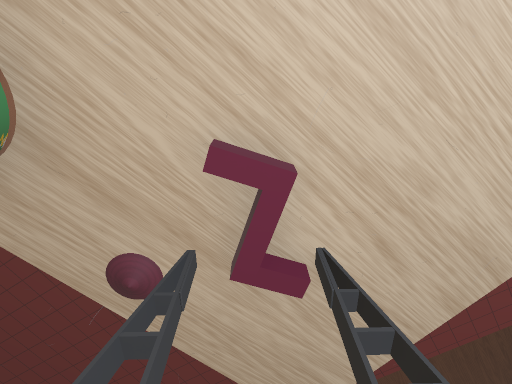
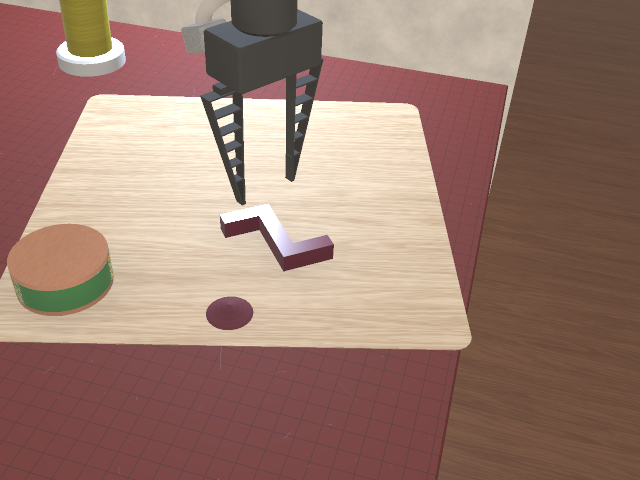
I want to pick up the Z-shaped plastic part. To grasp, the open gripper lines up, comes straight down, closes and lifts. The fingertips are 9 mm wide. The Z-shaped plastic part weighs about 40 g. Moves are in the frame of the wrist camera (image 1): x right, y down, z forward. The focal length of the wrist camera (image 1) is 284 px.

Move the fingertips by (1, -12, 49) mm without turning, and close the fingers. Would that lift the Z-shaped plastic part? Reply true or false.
true

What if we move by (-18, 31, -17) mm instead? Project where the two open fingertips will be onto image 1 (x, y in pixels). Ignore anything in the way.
(141, 345) and (279, 342)

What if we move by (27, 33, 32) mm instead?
(254, 302) and (350, 300)

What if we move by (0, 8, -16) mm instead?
(188, 287) and (323, 285)

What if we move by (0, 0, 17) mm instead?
(203, 250) and (308, 248)

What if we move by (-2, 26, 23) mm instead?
(202, 296) and (303, 294)

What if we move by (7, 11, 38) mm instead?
(220, 262) and (313, 260)

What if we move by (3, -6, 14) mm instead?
(208, 239) and (315, 237)
